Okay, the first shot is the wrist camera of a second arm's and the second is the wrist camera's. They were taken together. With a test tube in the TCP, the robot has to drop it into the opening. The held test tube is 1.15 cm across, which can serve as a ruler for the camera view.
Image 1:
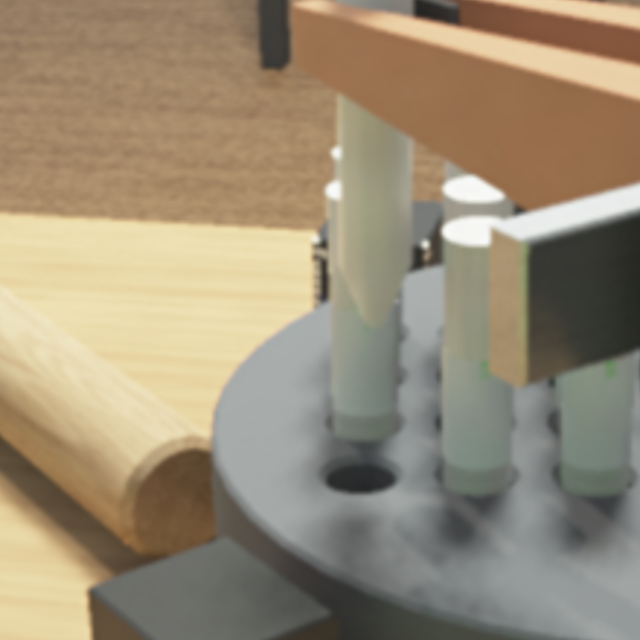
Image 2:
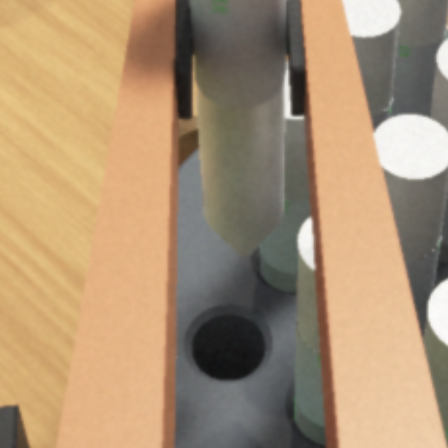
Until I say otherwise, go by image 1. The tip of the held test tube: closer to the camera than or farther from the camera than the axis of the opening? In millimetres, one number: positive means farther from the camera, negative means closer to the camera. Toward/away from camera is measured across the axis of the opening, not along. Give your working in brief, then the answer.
Image 1: bottom at (375, 323), opening at (360, 474)
Image 2: bottom at (244, 248), opening at (228, 343)
Let g be the gap along the axis, d the offset away from image 1's camera, and s the offset to the right in image 1
s ≈ 2.8 mm
In image 1 it looks 24.6 mm out along the axis: 0.88 g + 0.47 d = 24.6
In image 2 it looks 3.0 mm across the axis (right is positive): 0.56 d + 0.83 s = 3.0
Solving: g = 27.3 mm, d = 1.2 mm
=> 1.2
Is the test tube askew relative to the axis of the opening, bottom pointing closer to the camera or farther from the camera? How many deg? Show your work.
If it were straight, the test tube would be seen about 66° from end-on
It's seen about 65° from end-on
Its rear end leans 66 - 65 = 1° closer to the camera, so its bottom points farther from the camera
=> 1 degree farther
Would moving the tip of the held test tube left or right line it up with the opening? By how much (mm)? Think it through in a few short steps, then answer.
Bottom at (375, 323), opening at (360, 474)
Gap along the axis ≈ 27.3 mm
Pushed straight in, it lands at (377, 470)
Its miss has a component of 16.6 px right
Scale that way ≈ 5.89 px/mm
Offset = 16.6 / 5.89 = 2.8 mm
=> 2.8 mm left
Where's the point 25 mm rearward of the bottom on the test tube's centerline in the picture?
(375, 179)
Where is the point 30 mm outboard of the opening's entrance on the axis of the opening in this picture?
(357, 311)
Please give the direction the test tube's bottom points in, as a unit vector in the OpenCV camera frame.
[0.03, 0.88, 0.48]
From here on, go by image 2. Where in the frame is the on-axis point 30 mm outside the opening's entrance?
(223, 235)
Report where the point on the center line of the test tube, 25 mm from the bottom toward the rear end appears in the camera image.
(242, 144)
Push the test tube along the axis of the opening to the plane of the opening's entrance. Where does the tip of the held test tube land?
(247, 345)
